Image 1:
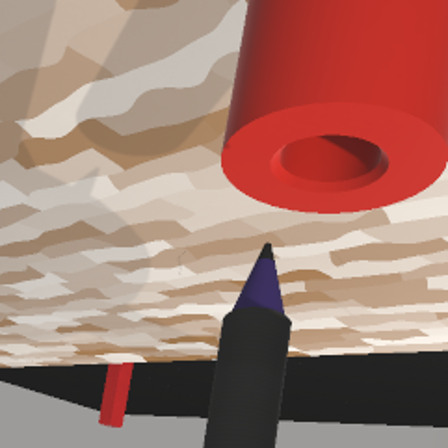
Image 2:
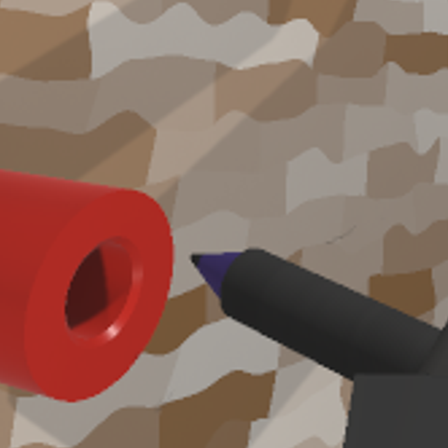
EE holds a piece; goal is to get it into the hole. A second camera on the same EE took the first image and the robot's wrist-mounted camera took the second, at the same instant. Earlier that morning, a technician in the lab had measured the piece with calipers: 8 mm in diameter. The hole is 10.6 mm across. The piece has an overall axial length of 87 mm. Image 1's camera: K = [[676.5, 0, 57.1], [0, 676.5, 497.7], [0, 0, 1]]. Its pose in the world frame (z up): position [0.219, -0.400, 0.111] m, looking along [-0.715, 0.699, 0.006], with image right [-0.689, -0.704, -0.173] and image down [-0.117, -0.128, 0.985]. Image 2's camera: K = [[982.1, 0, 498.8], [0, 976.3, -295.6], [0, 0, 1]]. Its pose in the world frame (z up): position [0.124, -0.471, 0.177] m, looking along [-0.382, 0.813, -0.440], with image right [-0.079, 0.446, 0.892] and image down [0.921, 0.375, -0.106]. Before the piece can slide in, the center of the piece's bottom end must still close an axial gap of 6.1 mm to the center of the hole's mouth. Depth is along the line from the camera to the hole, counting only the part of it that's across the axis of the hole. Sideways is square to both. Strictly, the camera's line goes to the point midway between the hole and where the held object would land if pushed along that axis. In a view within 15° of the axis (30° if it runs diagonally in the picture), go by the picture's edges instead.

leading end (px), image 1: [267, 244]
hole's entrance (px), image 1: [327, 166]
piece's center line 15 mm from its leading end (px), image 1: [251, 358]
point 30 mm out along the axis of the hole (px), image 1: [280, 433]
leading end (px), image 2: [192, 257]
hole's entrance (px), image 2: [105, 291]
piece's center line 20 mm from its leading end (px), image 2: [297, 307]
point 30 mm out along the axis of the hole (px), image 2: [294, 332]
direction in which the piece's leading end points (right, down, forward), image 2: [-0.81, 0.02, 0.58]
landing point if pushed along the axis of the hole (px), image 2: [158, 250]
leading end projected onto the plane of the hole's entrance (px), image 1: [276, 195]

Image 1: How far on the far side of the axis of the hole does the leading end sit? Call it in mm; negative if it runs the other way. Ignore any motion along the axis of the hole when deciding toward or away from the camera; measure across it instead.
7

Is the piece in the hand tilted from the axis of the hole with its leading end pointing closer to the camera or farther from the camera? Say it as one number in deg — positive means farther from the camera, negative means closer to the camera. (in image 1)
10.2

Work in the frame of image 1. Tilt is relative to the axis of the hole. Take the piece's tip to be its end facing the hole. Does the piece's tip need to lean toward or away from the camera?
It needs to lean toward the camera.

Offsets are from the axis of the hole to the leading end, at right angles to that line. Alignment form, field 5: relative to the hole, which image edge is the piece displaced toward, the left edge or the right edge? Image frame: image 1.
Left edge

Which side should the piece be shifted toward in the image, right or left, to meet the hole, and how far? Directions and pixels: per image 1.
Right, 5 mm

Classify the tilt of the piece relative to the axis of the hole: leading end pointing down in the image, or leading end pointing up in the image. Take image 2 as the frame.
up

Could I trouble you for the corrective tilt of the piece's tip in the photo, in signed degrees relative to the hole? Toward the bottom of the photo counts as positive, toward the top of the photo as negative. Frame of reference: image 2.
+9.1°
